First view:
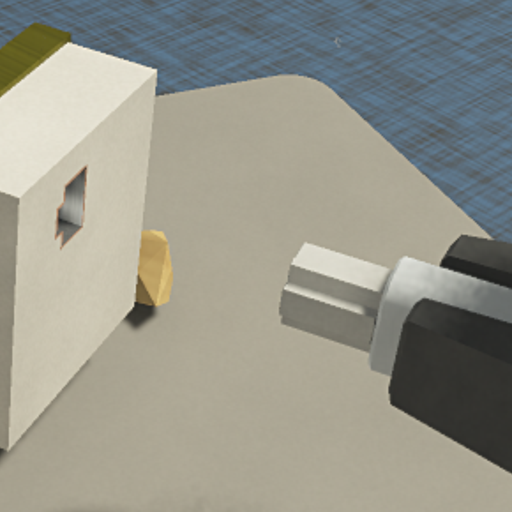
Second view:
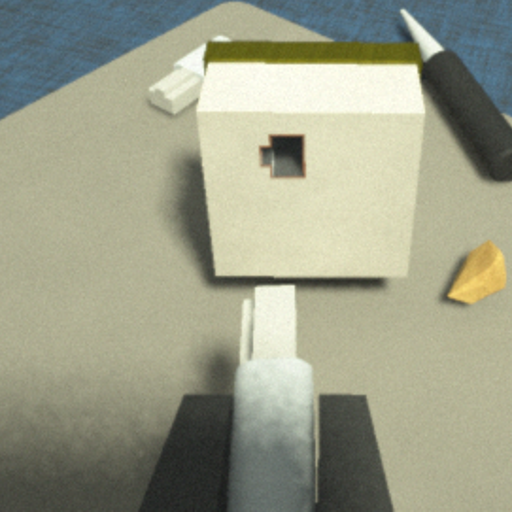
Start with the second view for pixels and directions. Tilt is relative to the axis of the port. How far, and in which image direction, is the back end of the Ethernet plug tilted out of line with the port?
3.0° to the right
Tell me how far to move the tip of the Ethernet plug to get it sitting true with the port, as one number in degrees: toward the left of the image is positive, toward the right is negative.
-3.0°
